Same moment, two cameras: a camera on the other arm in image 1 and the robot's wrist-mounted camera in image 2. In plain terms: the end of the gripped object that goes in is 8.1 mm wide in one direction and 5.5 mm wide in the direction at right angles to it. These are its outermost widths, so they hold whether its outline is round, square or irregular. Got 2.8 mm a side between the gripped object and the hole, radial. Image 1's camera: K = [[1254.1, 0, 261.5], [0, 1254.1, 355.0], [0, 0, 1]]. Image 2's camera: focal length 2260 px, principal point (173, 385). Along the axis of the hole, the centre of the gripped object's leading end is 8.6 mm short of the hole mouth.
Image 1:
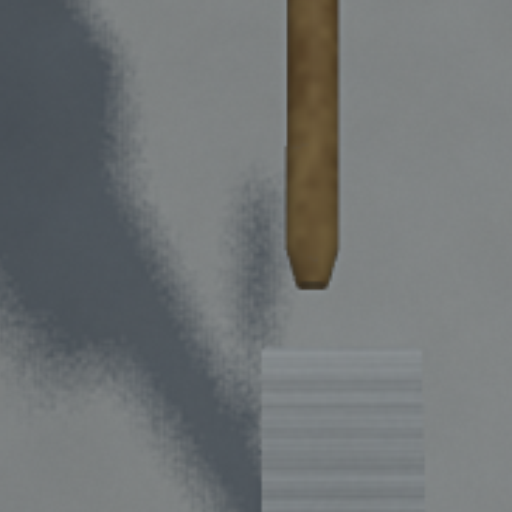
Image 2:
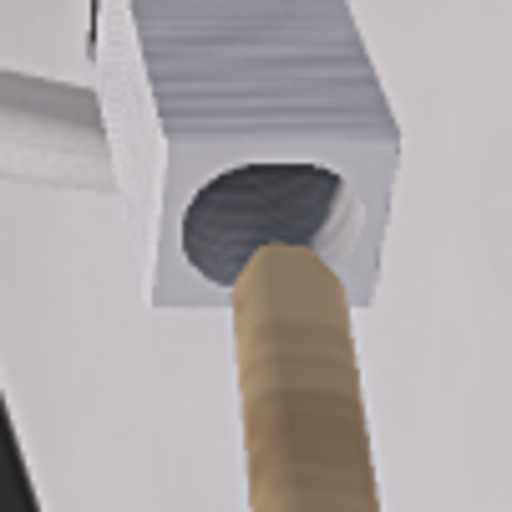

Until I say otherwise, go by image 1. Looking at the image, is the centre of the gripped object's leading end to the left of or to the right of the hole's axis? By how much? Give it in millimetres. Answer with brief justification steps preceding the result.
Leading end at (312, 285), hole at (337, 367)
Gap along the axis ≈ 8.6 mm
Pushed straight in, it lands at (312, 365)
Its miss has a component of 25.2 px left
Scale that way ≈ 9.73 px/mm
Offset = 25.2 / 9.73 = 2.6 mm
Answer: Left, 2.6 mm

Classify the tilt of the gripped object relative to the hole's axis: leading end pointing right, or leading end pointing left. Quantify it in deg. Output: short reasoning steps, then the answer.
Leading end at (312, 285)
20 mm back along its center line: (313, 100)
If it were straight, that would be at (311, 108)
The difference has a component of 1.6 px right
At about 9.33 px/mm, that's 1.6 / 9.33 = 0.2 mm
Its rear end leans asin(0.2 / 20) = 1° that way, so its leading end points left
Answer: Left, 1°

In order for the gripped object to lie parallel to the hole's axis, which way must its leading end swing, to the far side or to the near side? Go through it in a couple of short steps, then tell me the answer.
Leading end at (312, 285)
20 mm back along its center line: (313, 100)
If it were straight, that would be at (311, 108)
The difference has a component of 8.8 px to the near side
At about 4.07 px/mm, that's 8.8 / 4.07 = 2.2 mm
Its rear end leans asin(2.2 / 20) = 6° that way, so its leading end points to the far side
Answer: Near side

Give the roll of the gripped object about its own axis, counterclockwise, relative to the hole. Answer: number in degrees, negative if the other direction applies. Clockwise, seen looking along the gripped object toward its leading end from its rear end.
-2

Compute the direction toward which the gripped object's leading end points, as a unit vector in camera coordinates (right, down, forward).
[-0.01, 0.99, -0.14]

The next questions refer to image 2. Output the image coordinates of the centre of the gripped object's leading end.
(284, 264)

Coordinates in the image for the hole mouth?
(272, 227)

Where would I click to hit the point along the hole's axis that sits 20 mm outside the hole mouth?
(323, 392)

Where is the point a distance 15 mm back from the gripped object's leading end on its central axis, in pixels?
(300, 394)

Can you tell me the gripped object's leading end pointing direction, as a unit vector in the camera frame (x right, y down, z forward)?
[-0.03, -0.61, 0.79]

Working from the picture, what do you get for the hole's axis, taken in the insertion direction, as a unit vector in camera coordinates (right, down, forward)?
[-0.14, -0.61, 0.78]

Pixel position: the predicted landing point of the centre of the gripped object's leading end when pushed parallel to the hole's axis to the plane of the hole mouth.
(264, 197)

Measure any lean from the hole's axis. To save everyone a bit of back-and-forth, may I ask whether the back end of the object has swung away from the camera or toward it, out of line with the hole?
Toward
